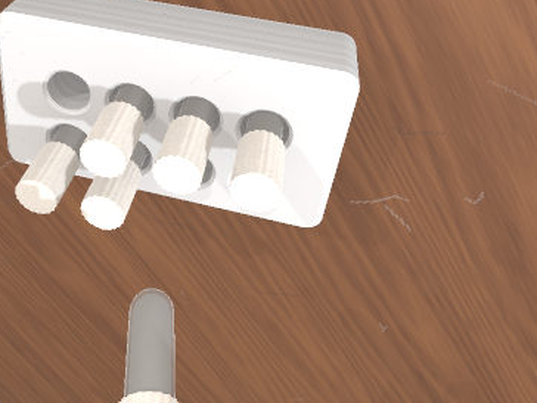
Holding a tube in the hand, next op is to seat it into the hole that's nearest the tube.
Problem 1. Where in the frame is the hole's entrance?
x=189, y=170
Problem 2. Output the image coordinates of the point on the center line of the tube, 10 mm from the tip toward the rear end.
x=151, y=341
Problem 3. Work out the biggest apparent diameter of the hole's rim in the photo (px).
46
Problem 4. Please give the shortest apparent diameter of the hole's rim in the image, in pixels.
34
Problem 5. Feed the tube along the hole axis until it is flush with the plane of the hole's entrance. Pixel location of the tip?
x=191, y=164
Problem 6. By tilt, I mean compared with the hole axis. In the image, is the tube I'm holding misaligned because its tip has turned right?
No
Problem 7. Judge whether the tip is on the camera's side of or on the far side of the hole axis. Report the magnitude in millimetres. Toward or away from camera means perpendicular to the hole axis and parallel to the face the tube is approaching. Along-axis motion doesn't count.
2.2 mm to the camera's side
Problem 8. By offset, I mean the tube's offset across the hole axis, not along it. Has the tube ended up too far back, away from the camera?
No
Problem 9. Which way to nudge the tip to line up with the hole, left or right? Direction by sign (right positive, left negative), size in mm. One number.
-0.1
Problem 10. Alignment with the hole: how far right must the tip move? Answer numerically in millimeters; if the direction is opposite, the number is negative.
-0.1
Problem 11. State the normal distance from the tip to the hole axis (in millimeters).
2.2
